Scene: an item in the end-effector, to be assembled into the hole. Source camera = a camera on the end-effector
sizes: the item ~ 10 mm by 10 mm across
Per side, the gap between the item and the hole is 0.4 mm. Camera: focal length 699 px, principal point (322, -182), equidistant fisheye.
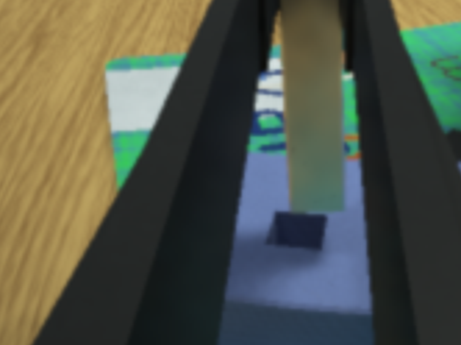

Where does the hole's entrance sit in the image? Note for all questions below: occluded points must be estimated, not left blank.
(297, 229)
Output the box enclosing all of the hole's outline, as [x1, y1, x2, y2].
[264, 210, 328, 249]
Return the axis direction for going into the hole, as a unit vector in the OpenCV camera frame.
[0.00, 0.99, 0.13]
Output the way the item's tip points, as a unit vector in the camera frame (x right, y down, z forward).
[0.03, 1.00, 0.06]
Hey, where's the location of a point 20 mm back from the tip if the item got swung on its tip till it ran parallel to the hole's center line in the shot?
(317, 106)
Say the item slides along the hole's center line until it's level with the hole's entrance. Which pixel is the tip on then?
(318, 241)
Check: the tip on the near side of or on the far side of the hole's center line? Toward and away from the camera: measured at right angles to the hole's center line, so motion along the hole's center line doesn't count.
Near side
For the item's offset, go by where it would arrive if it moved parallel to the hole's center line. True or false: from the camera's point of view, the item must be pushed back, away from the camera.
True
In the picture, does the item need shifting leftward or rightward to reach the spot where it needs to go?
It needs shifting leftward.
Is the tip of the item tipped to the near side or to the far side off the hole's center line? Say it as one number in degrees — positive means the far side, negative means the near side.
-3.8
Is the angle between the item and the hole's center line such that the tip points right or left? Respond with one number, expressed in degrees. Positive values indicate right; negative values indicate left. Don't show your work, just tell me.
+1.6
